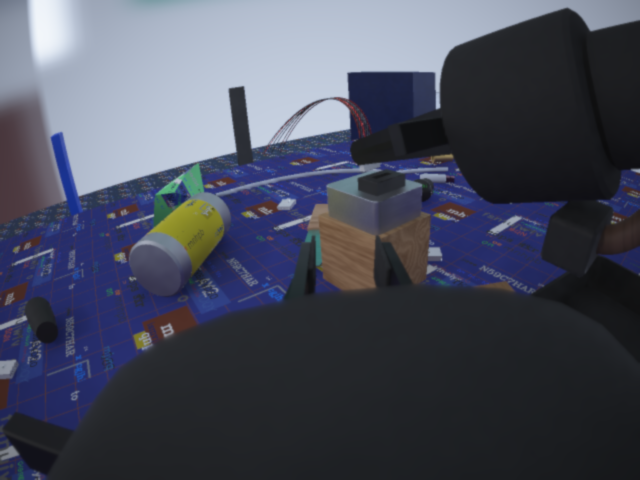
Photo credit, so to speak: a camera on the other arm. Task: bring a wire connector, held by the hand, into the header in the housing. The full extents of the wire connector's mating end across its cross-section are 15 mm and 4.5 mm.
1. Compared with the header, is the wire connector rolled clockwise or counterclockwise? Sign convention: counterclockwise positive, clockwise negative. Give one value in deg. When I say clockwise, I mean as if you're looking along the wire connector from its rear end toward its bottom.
-1

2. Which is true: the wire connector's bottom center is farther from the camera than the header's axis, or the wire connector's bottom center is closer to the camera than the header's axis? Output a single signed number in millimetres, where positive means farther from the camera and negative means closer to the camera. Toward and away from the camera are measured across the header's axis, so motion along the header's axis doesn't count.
+13.1

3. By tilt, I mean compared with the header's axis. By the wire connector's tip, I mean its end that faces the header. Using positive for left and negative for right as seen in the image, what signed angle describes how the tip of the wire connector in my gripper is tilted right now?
-6°

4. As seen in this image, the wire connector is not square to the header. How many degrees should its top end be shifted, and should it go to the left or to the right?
6 degrees, to the right

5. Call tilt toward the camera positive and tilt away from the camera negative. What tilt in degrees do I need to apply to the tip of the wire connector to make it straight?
-6°

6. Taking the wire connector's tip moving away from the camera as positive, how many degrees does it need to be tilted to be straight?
6°

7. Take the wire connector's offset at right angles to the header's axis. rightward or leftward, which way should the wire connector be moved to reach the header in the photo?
rightward

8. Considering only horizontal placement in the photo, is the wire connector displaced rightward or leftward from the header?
It's displaced leftward.
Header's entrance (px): [381, 175]
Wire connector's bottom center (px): [370, 169]
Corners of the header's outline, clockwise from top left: [371, 177], [387, 172], [392, 173], [376, 178]

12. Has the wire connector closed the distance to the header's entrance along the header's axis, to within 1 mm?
Yes
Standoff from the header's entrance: 0.4 mm
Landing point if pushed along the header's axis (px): [370, 169]
